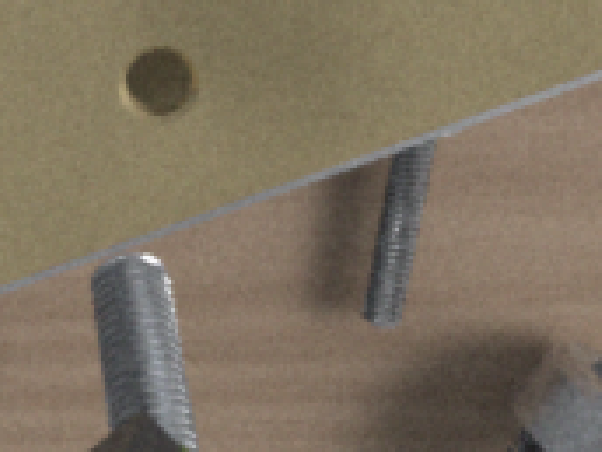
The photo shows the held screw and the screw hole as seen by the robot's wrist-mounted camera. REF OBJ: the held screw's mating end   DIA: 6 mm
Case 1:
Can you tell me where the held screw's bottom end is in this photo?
[129, 279]
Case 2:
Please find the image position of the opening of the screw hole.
[159, 84]
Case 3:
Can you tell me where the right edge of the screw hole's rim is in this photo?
[193, 85]
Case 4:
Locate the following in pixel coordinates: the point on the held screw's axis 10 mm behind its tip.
[144, 379]
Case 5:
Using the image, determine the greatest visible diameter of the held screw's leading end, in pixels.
77 px
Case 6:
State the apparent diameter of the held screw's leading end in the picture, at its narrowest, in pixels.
54 px
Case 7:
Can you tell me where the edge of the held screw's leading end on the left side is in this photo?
[90, 282]
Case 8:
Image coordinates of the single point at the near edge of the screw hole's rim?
[159, 51]
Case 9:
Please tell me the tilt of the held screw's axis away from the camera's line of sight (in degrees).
45 degrees
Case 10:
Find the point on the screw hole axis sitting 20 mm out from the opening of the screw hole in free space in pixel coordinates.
[159, 158]
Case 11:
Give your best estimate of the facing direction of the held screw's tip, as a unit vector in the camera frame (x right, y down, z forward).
[-0.12, -0.75, 0.65]
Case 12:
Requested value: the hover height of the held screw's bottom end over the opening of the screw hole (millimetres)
39.5 mm
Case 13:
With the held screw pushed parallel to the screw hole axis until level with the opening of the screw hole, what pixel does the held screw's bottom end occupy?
[135, 107]
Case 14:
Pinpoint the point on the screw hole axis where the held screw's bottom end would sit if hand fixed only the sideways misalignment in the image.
[159, 251]
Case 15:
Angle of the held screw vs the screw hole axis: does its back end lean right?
Yes
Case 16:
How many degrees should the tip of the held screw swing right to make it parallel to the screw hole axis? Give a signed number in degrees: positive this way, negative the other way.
+7
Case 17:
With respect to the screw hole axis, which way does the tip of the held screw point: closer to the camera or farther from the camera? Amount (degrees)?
Closer, 20 degrees
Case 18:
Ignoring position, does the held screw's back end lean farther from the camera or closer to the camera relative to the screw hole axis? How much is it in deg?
Farther, 20 degrees
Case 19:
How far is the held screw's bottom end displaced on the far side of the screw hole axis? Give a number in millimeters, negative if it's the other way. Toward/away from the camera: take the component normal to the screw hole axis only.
+2.3
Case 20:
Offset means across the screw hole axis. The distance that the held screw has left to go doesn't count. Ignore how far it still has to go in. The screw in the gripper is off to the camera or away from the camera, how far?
Away from the camera, 2.3 mm.
